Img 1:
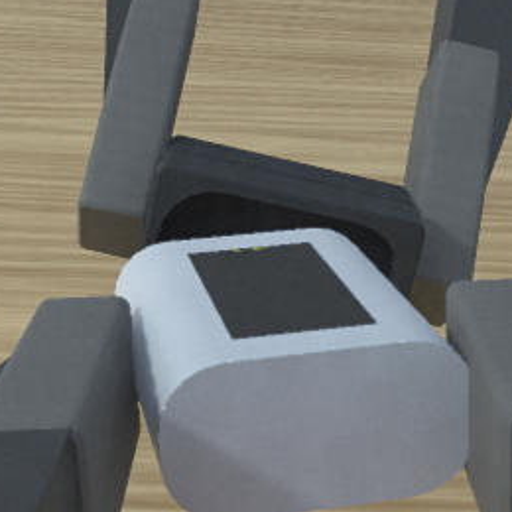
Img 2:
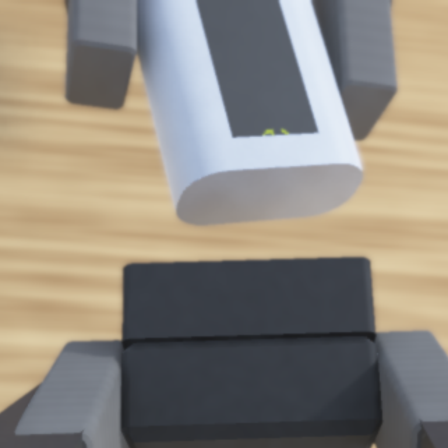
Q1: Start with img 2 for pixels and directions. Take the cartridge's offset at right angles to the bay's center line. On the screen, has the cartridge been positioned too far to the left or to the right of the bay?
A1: It has been positioned too far to the right.
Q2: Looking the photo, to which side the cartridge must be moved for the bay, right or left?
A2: Left
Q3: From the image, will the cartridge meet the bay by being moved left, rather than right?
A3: Yes
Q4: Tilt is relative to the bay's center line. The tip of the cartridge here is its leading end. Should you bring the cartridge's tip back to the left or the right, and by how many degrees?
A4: The left, 11.8°
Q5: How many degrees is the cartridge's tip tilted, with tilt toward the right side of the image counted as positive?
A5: 11.8°
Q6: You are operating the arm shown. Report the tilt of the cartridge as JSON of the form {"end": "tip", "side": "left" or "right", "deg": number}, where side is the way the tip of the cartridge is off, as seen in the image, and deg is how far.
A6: {"end": "tip", "side": "right", "deg": 11.8}
